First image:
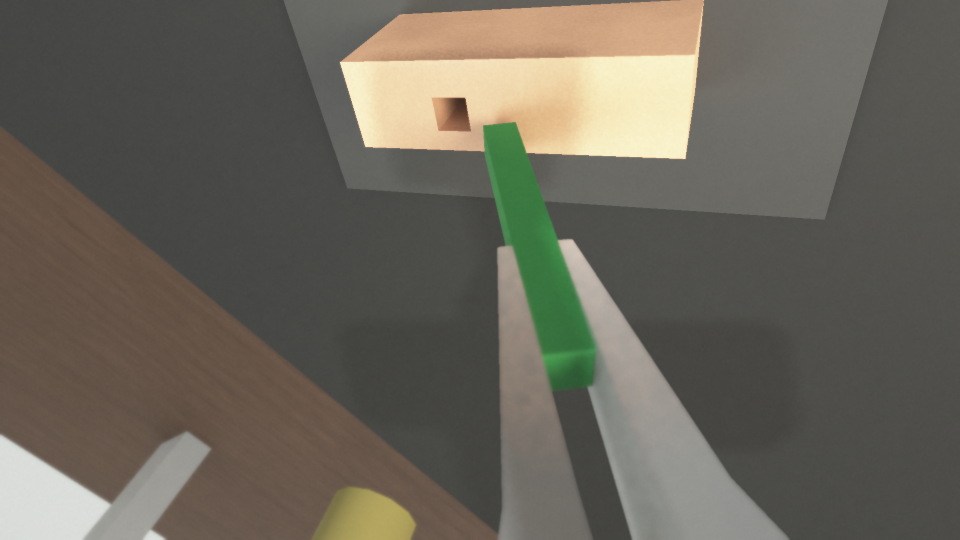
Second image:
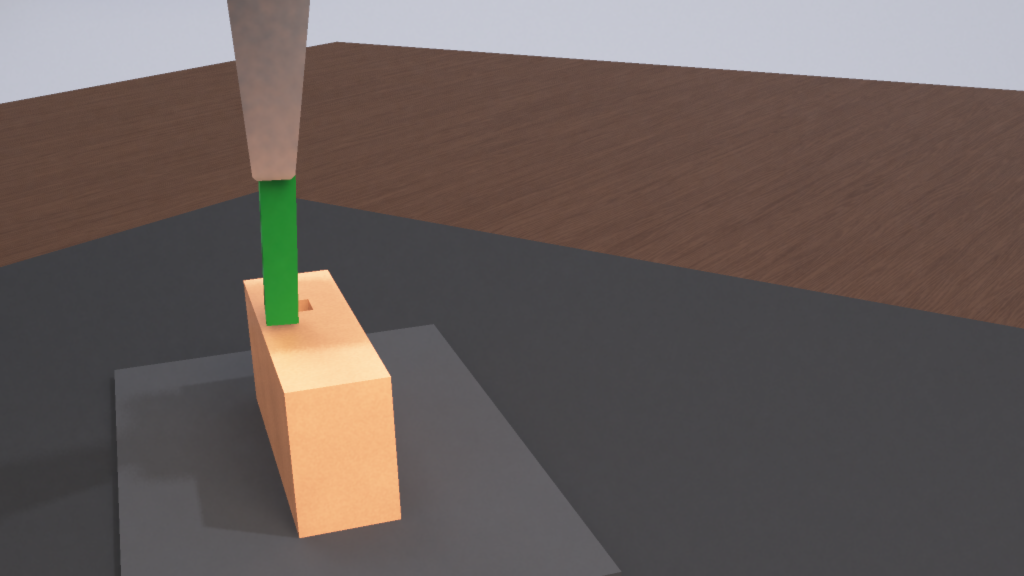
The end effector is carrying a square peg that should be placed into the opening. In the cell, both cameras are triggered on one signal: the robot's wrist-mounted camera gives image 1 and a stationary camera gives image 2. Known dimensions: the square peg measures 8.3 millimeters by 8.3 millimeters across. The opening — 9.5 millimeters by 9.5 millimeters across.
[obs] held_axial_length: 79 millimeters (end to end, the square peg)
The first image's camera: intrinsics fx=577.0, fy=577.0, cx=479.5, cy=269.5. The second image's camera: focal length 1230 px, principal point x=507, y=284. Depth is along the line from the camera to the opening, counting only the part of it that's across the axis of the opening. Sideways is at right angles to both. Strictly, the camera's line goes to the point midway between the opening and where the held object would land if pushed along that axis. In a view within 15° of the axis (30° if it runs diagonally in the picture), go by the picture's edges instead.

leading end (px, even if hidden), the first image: x=499, y=138
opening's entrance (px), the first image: x=451, y=114
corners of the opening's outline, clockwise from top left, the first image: x=431, y=97, x=465, y=97, x=471, y=131, x=438, y=130
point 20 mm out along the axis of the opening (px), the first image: x=421, y=152
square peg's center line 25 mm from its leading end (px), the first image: x=514, y=188
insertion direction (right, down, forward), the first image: [0.32, -0.64, 0.70]
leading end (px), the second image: x=281, y=315
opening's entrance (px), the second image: x=293, y=306
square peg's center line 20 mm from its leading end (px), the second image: x=279, y=257
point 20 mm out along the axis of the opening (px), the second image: x=286, y=236
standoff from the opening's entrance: 2.9 mm
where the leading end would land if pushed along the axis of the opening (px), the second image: x=282, y=325
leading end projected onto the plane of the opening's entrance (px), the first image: x=503, y=132

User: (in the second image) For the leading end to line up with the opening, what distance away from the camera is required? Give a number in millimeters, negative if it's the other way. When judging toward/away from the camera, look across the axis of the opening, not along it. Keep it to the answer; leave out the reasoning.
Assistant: +14.0

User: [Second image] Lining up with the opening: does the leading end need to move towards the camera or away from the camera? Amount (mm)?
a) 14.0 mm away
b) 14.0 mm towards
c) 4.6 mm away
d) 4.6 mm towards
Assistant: a

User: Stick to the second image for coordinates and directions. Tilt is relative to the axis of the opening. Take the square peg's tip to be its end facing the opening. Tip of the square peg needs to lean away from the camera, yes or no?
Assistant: No

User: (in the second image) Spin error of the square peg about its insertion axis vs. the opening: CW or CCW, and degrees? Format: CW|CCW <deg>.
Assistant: CW 5

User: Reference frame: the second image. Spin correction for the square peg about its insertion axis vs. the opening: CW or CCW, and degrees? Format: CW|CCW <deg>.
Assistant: CCW 5

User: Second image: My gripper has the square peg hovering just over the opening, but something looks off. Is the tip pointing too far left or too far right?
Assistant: Too far left.

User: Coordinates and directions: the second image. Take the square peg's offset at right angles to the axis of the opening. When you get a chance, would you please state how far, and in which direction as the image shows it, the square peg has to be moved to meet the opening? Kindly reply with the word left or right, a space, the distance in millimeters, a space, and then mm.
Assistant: right 3.4 mm

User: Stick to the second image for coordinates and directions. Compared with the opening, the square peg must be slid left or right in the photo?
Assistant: Right

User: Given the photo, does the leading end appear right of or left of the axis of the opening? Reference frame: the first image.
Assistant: right

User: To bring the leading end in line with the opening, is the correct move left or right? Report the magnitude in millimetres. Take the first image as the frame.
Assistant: 13.5 mm left
